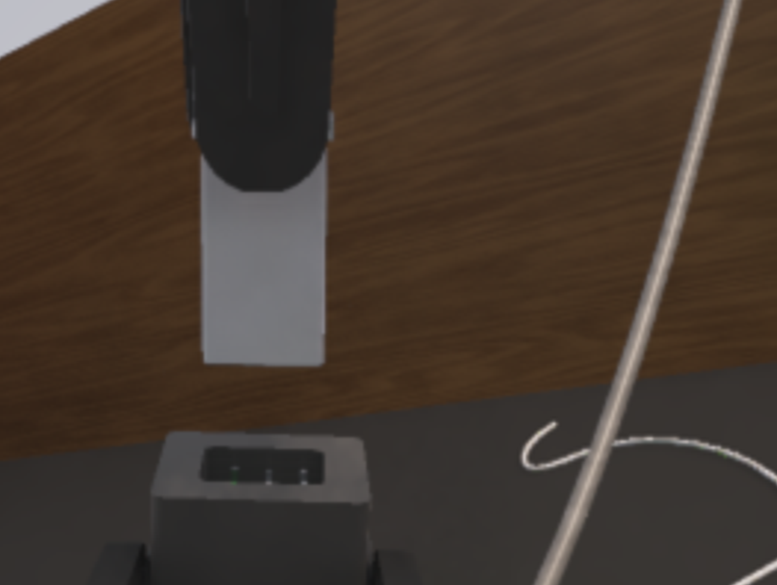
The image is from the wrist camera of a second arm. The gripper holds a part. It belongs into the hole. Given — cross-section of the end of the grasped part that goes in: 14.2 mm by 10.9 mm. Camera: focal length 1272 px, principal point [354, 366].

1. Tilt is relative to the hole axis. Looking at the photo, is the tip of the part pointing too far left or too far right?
It's pointing too far right.

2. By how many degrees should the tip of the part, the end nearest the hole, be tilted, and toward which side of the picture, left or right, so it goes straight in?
2° to the left

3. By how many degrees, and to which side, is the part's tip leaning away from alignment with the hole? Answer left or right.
2 degrees, right

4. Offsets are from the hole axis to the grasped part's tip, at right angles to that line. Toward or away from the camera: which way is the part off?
Away from the camera

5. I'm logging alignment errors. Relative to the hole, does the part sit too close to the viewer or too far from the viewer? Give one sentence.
It sits too far from the viewer.

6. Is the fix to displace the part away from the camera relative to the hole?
No
